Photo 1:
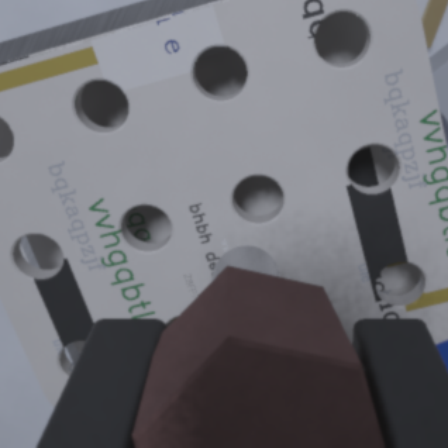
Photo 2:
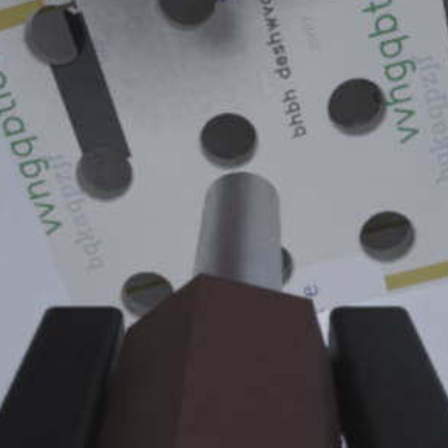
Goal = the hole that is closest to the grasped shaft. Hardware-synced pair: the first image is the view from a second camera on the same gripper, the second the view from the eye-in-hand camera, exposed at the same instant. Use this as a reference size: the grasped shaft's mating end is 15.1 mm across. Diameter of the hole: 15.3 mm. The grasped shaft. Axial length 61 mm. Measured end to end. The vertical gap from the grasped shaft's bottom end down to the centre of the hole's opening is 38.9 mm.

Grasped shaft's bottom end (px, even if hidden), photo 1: x=245, y=276
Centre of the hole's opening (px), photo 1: x=258, y=200
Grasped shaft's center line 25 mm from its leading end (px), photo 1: x=251, y=325
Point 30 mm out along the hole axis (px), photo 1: x=257, y=250
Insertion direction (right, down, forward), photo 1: [0.00, -0.26, 0.96]
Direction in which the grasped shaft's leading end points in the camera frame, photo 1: [-0.07, -0.07, 1.00]
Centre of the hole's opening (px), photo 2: x=228, y=141
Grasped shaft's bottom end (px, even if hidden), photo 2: x=242, y=199
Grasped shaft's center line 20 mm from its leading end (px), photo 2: x=237, y=270
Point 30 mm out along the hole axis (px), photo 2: x=228, y=188
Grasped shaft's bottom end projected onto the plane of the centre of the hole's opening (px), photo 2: x=238, y=134
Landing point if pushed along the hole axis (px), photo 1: x=249, y=205
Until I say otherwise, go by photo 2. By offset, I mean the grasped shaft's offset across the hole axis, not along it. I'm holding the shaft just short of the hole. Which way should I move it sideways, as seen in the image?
Left.
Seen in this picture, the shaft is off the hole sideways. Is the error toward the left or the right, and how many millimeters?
Toward the right, 2.7 mm
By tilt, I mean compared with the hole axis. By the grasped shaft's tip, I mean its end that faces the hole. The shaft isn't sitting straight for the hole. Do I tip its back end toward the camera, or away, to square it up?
Toward
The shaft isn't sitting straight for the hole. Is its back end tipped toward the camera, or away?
Away
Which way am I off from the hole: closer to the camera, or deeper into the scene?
Closer to the camera.
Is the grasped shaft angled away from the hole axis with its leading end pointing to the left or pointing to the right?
Right
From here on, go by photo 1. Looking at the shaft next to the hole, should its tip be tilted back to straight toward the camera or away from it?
Its tip should be tilted back toward the camera.
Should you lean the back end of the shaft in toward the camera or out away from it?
away
